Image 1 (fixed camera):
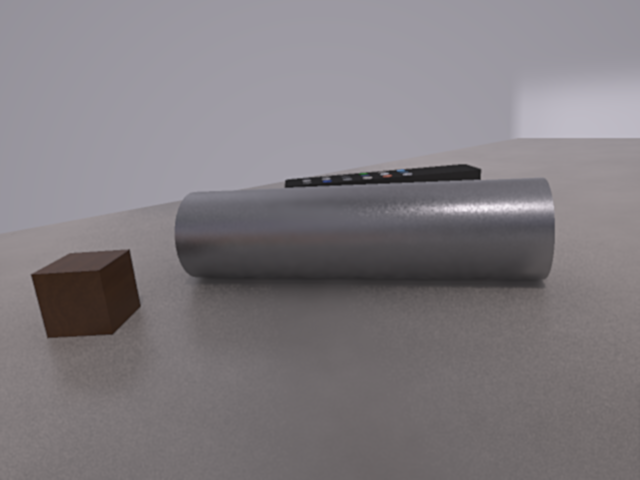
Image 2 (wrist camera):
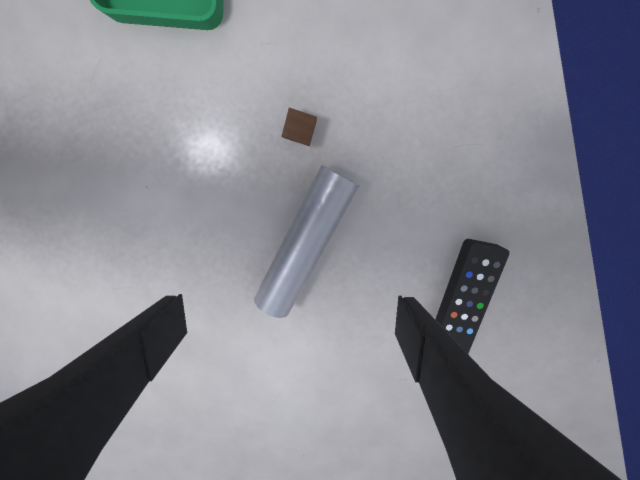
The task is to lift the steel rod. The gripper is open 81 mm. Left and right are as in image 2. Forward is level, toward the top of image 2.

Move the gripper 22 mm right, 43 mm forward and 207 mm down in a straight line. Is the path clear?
No
